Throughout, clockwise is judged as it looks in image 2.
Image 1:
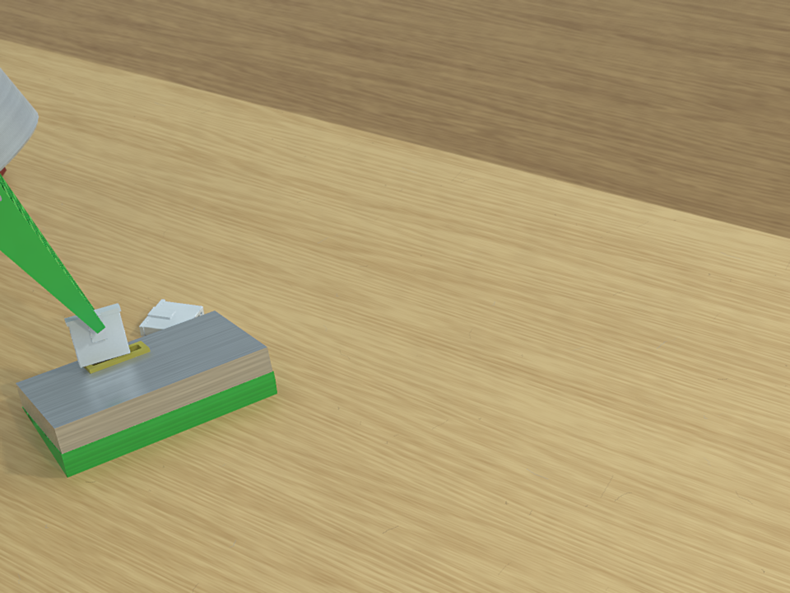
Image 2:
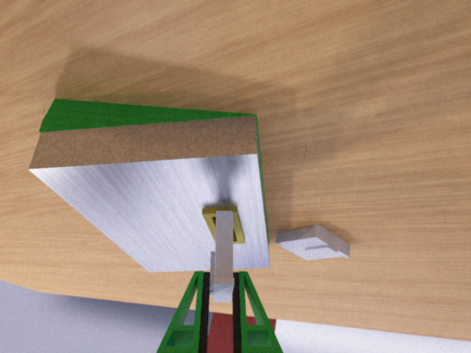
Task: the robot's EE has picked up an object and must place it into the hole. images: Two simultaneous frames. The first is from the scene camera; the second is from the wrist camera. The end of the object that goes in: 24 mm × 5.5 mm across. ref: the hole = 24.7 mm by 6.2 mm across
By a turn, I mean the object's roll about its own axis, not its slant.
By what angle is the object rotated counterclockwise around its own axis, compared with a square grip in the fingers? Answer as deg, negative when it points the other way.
-1
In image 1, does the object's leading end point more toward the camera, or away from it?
Away
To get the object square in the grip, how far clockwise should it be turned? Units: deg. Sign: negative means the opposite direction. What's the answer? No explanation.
-1
